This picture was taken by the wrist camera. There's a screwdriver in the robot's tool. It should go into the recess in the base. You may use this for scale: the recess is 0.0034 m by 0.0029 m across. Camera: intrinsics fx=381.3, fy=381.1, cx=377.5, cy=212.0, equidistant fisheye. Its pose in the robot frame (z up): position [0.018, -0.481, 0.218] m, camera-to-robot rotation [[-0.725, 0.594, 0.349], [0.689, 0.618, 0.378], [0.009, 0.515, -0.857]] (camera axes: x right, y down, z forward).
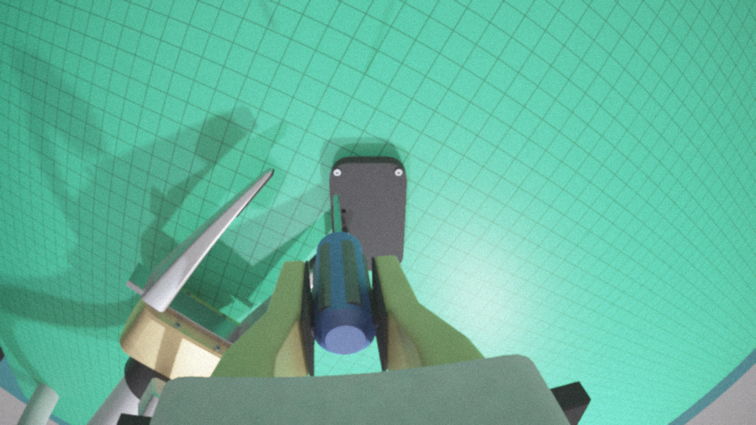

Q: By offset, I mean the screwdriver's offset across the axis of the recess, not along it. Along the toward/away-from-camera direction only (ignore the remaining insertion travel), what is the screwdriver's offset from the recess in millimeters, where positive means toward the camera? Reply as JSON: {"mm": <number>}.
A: {"mm": 35.9}
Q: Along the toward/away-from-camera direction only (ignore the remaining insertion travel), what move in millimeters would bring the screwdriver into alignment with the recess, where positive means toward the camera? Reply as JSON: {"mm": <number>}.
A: {"mm": -35.9}
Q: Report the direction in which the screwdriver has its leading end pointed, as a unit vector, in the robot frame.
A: [0.17, 0.02, -0.99]
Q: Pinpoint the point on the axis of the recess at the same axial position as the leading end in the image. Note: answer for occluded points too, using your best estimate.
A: (337, 257)
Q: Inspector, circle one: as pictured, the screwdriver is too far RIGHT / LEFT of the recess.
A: Left
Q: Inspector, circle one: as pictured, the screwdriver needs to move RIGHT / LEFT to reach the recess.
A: Right
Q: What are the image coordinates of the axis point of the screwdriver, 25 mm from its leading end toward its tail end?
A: (337, 218)
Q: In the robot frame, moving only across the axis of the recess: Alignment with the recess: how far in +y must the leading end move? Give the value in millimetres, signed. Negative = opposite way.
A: 25.2
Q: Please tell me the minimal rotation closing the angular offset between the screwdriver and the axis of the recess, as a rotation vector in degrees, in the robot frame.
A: [-1, 10, 0]
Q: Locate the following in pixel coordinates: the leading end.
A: (336, 197)
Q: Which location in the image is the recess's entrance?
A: (343, 211)
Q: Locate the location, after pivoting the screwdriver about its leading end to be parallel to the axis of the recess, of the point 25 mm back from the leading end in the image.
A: (331, 225)
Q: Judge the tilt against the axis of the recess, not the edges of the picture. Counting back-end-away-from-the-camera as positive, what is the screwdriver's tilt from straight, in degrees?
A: -8 degrees
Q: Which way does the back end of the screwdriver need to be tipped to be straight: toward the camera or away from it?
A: The back end needs to be tipped away from the camera.
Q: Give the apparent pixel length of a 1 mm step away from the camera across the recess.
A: 1.3
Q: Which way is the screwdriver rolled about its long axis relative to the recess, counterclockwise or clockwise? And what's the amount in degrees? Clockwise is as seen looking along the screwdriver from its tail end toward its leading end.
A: Unclear from this view: probably between 44° clockwise and 13° counterclockwise. I'd look again from closer, or from another side.
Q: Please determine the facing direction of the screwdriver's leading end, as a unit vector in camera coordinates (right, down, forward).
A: [-0.12, -0.40, 0.91]
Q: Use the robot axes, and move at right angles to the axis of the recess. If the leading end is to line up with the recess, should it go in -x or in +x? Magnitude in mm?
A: +x, 26.1 mm
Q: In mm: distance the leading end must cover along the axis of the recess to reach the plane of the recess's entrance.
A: 47.9 mm
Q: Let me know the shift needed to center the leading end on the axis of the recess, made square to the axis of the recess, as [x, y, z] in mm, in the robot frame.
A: [26.1, 25.2, 0.0]
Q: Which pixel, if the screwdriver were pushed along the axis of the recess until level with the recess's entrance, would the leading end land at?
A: (343, 158)
